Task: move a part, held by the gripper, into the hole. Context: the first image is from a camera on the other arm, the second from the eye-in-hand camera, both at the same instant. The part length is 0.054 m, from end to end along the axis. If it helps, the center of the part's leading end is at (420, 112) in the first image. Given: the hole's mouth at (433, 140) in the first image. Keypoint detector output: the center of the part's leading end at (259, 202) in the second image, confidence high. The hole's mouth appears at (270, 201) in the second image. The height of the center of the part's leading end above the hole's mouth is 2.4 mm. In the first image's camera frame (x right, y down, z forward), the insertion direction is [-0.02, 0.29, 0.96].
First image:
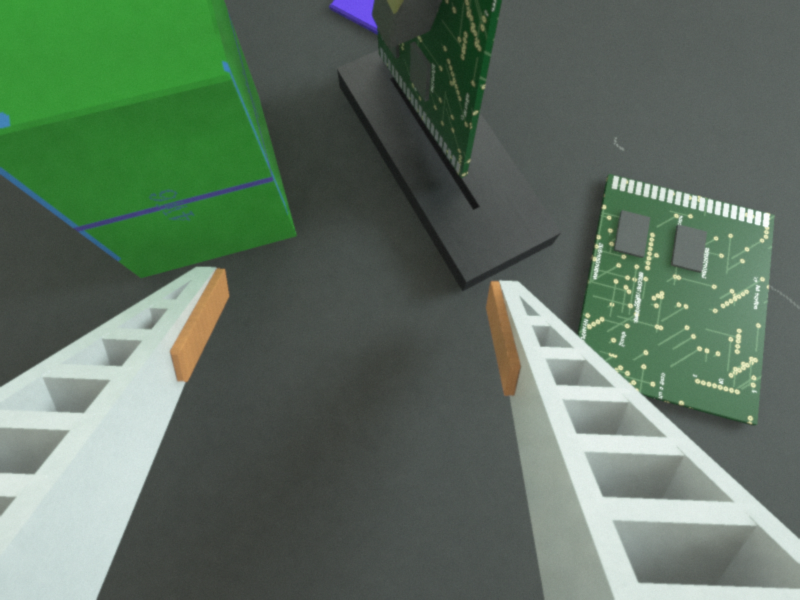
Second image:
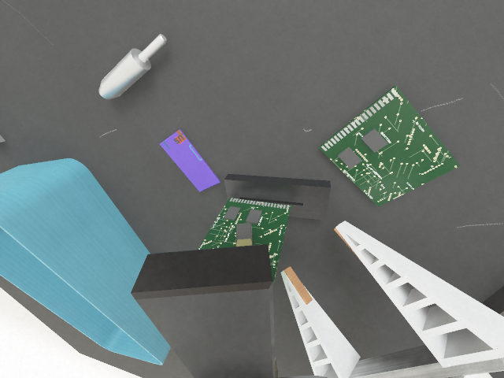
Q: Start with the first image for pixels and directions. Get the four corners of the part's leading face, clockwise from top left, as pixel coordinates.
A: (379, 55), (384, 53), (466, 175), (460, 178)

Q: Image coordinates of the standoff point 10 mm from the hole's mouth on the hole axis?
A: (436, 115)

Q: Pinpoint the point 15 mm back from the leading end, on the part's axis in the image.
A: (422, 68)

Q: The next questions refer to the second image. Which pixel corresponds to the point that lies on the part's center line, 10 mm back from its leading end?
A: (255, 212)

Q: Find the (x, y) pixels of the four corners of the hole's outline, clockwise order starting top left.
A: (239, 197), (303, 203), (303, 205), (240, 199)

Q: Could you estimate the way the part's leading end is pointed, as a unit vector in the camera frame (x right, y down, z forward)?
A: [0.29, -0.56, 0.77]

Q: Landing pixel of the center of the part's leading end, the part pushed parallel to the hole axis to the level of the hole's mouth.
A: (260, 200)

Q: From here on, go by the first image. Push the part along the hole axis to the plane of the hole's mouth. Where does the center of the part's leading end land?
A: (420, 118)

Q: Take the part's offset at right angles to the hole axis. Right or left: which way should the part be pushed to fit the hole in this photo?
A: It should be pushed to the right.

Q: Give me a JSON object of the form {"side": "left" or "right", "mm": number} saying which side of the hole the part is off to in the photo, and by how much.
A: {"side": "left", "mm": 3.8}

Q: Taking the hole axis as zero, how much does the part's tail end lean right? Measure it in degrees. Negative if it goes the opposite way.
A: -2

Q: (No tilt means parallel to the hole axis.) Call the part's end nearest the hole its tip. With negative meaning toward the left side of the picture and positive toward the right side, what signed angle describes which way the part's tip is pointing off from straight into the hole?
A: +2°

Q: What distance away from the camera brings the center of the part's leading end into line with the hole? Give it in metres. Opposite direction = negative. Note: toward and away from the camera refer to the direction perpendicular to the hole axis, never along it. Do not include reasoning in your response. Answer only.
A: -0.0059

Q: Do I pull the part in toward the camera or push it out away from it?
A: Pull it in toward the camera, 5.9 mm.

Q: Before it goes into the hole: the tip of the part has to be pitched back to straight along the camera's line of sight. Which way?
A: Away from the lens

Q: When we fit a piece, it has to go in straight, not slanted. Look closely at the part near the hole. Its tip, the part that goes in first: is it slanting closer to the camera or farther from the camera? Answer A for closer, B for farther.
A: A

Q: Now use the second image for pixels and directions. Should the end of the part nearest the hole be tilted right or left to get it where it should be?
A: left

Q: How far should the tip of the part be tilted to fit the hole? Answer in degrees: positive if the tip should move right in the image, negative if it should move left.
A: -3°
